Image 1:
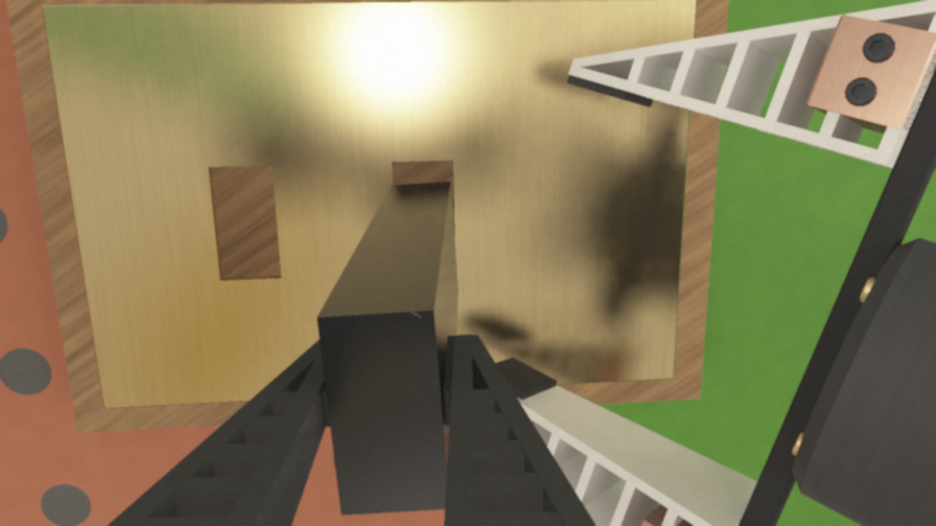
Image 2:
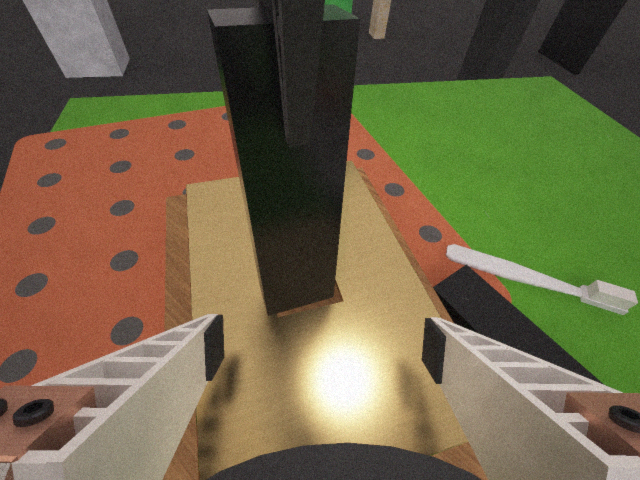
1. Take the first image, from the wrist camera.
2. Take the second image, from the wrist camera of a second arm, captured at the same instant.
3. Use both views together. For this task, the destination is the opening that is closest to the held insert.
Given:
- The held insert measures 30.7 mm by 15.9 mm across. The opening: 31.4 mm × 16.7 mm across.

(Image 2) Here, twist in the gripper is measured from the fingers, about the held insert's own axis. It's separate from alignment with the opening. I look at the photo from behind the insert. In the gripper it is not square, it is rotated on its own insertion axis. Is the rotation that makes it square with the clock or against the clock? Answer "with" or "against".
with

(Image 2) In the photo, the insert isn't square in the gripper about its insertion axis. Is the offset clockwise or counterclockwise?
Counterclockwise

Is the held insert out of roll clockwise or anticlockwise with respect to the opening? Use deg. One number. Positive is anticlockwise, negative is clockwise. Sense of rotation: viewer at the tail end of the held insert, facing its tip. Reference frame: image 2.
2.8

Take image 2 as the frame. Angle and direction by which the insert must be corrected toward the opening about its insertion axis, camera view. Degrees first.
2.8° clockwise

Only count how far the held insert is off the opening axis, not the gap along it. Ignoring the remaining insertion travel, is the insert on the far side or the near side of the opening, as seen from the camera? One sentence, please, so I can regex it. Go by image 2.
It is on the near side.

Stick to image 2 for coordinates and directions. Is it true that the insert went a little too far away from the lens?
No

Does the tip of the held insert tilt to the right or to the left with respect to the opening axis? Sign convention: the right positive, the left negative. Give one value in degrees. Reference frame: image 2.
1.3

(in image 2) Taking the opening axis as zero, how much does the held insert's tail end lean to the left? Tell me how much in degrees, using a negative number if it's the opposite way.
1.3

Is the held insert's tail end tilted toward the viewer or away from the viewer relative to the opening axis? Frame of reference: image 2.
away

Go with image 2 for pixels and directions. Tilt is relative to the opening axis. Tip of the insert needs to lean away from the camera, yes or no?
Yes

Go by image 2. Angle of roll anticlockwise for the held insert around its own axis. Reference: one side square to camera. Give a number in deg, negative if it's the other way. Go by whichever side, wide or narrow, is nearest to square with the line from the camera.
13.9

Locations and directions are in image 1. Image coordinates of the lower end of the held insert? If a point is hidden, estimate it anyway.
(425, 238)

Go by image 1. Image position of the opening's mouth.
(424, 217)

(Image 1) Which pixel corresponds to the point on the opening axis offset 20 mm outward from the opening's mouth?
(427, 234)

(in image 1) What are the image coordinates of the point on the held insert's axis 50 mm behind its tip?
(413, 294)

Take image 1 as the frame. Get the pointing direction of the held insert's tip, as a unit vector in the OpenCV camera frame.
[0.00, -0.27, 0.96]

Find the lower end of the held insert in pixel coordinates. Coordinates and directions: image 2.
(296, 292)

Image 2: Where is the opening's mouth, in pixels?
(306, 293)

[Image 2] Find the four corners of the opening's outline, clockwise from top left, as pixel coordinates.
(270, 286), (333, 272), (343, 301), (277, 317)

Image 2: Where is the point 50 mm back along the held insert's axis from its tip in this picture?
(292, 209)

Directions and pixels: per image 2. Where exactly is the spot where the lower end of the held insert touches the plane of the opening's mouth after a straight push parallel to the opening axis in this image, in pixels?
(296, 296)

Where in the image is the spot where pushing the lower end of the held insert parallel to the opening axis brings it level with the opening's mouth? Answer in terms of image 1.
(425, 235)
